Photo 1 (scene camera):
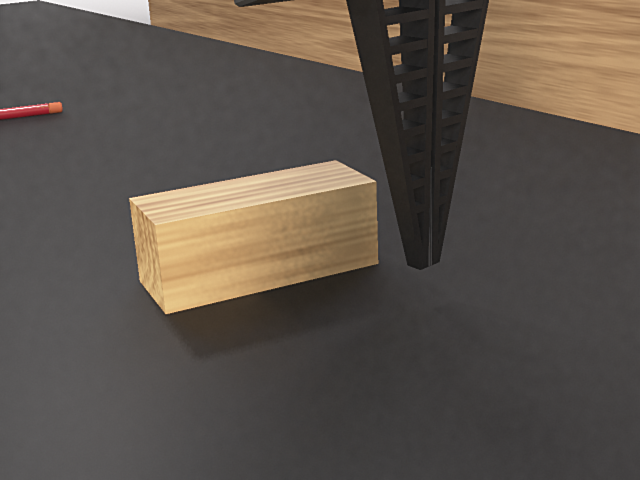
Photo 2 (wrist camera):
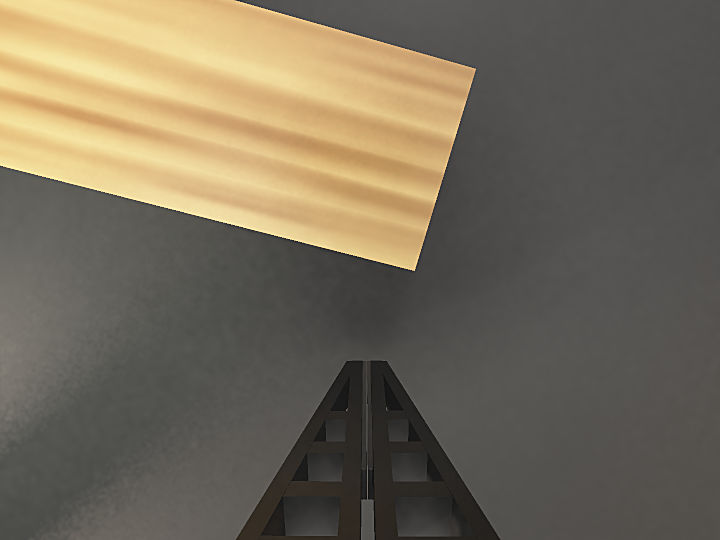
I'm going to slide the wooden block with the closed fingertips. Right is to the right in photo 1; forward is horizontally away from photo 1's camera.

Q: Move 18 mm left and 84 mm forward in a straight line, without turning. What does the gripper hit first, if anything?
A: The wooden block
